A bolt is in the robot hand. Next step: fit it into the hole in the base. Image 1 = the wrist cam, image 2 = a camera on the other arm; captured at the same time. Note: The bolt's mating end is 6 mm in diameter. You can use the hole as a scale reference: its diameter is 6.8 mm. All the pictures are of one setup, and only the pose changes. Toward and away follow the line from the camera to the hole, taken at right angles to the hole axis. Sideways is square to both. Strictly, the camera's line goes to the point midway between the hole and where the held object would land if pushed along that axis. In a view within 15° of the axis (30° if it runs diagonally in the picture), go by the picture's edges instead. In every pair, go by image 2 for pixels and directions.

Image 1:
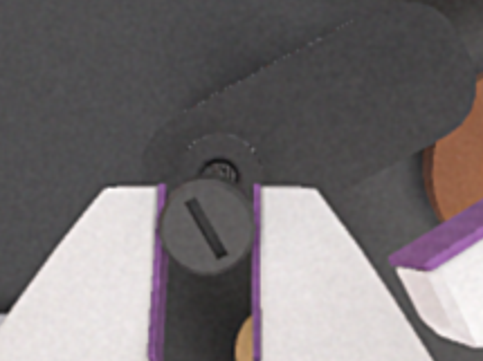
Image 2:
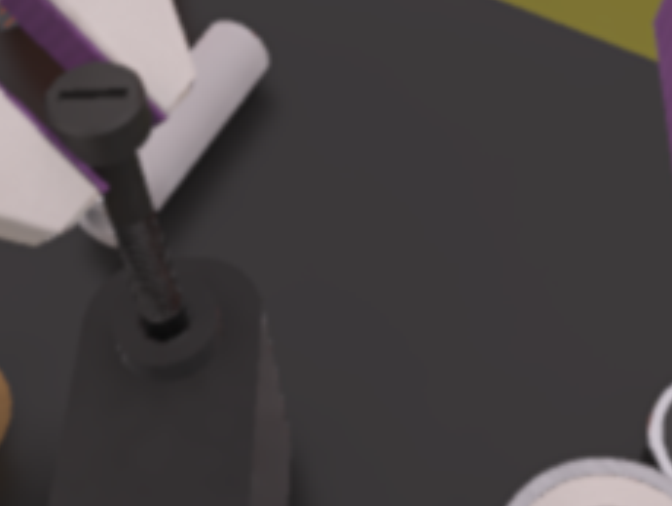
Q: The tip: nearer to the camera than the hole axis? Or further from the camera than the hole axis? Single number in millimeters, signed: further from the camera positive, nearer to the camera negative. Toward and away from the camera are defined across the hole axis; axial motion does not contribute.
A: 0

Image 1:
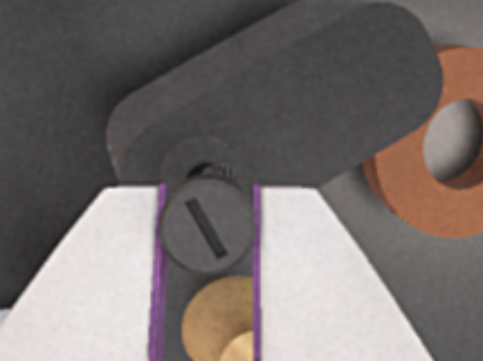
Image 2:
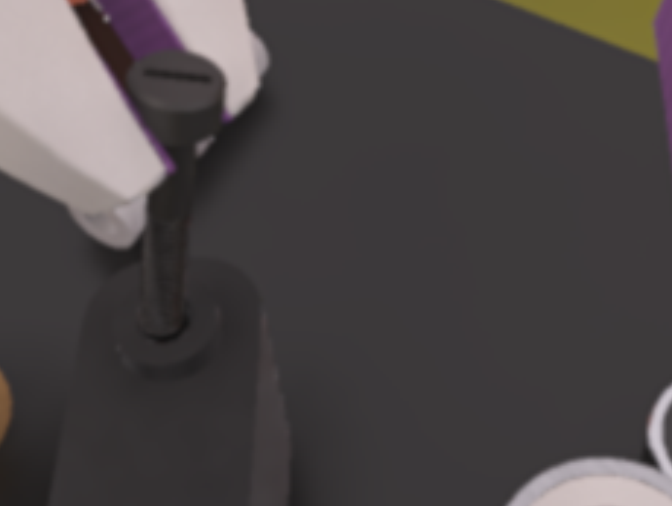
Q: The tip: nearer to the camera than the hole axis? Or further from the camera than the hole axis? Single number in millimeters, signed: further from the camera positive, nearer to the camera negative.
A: -2
